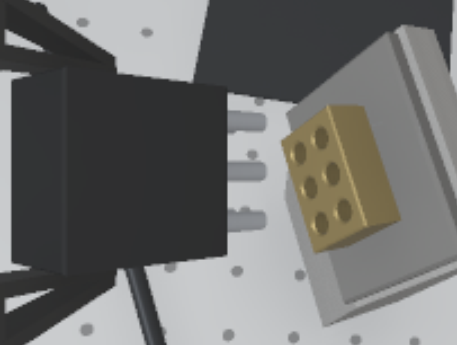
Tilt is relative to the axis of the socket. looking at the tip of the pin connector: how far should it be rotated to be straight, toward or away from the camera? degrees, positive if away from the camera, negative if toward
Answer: -3°
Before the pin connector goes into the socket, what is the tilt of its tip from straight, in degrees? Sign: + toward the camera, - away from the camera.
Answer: -3°
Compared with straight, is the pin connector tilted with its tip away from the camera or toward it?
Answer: It's tilted with its tip away from the camera.
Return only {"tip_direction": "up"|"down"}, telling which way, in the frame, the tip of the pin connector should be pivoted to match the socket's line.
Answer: {"tip_direction": "up"}
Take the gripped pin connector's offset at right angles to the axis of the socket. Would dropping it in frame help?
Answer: Yes
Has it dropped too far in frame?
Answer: No
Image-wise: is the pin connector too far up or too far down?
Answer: Too far up
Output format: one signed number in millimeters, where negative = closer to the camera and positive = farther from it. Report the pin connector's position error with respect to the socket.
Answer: -10
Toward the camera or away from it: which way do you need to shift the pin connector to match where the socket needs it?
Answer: Away
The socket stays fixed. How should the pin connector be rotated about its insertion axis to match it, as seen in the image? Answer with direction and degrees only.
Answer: counterclockwise 22 degrees
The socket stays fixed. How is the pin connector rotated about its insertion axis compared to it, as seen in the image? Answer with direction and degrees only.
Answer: clockwise 22 degrees
